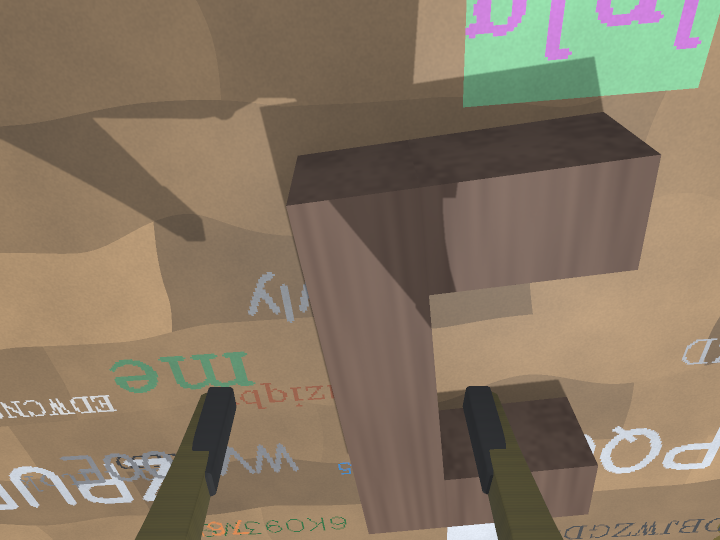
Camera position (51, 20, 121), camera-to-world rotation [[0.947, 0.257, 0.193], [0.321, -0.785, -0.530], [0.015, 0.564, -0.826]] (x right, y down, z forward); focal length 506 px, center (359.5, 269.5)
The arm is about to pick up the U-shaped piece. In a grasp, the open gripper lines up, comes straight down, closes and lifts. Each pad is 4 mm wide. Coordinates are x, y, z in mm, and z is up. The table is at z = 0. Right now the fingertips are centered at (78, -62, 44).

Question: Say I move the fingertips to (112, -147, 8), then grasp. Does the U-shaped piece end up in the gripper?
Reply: No.

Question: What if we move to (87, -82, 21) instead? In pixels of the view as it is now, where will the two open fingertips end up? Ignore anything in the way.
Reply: (267, 387) and (447, 386)
